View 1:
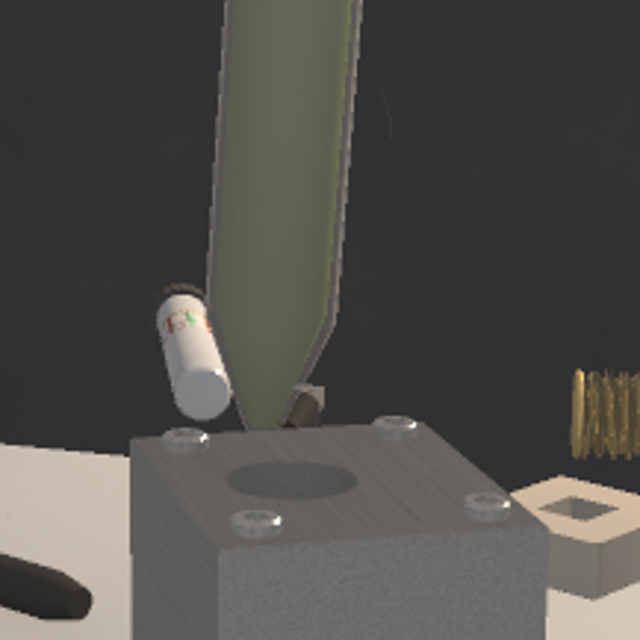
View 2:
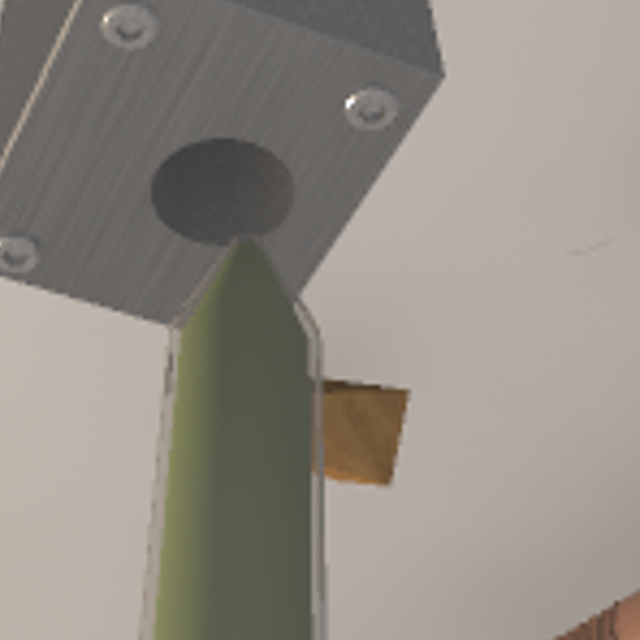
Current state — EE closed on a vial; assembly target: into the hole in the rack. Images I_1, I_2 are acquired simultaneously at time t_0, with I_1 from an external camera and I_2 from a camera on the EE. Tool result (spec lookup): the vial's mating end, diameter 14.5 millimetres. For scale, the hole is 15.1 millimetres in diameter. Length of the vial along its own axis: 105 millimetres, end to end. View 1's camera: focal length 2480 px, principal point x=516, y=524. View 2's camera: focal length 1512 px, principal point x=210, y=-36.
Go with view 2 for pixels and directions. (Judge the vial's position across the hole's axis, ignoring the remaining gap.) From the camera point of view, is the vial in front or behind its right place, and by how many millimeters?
Behind, 2.2 mm
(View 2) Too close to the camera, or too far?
Too far.
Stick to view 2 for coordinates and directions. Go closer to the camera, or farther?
Closer.
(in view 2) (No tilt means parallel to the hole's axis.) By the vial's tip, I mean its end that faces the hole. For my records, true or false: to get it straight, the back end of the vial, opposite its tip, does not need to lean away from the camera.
False
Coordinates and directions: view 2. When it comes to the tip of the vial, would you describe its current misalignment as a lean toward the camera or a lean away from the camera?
Away
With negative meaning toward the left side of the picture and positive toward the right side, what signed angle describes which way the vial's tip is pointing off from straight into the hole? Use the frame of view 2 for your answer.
+3°
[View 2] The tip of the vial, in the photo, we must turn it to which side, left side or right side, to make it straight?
left
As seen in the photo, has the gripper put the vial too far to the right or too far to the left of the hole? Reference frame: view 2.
It has put it too far to the right.
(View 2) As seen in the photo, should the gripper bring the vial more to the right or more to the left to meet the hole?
It should bring it more to the left.
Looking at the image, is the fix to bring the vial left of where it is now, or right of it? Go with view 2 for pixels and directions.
The fix is to bring it left.
